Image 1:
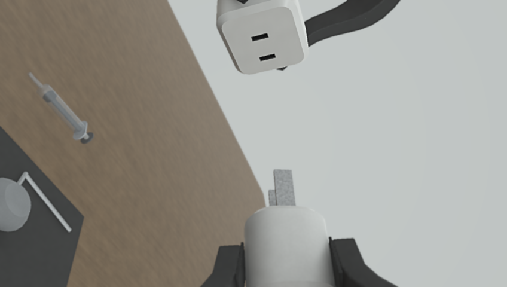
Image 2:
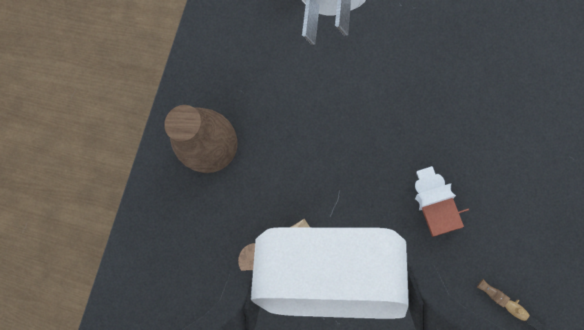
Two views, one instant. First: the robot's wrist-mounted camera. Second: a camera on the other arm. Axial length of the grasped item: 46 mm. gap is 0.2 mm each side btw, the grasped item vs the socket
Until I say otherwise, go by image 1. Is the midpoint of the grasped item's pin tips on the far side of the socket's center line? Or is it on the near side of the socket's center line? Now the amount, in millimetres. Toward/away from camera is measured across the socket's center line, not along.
Far side, 1.0 mm
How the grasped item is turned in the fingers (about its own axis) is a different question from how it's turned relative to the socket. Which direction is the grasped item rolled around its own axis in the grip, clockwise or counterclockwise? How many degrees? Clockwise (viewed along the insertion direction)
Clockwise, 12°
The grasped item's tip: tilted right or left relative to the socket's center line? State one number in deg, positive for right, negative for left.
-1
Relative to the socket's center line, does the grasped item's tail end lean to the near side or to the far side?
Near side
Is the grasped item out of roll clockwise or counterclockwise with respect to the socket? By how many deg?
Clockwise, 24°
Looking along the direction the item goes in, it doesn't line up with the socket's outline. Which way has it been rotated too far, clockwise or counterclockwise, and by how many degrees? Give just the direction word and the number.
clockwise 24
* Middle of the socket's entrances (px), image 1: (263,47)
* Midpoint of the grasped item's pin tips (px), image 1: (279,180)
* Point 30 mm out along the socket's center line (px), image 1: (266,96)
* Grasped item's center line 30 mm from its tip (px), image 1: (286,256)
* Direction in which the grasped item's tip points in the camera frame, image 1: [-0.04, -0.77, 0.64]
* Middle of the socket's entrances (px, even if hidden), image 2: (325,243)
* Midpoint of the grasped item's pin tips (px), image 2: (324,35)
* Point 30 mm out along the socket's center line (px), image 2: (327,148)
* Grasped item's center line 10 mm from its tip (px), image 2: (327,11)
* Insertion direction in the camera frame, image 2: [-0.05, 0.92, -0.39]
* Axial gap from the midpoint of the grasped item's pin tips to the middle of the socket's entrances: 70.2 mm
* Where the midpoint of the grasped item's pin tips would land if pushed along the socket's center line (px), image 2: (318,241)
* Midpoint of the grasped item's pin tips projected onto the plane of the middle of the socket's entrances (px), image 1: (270,48)
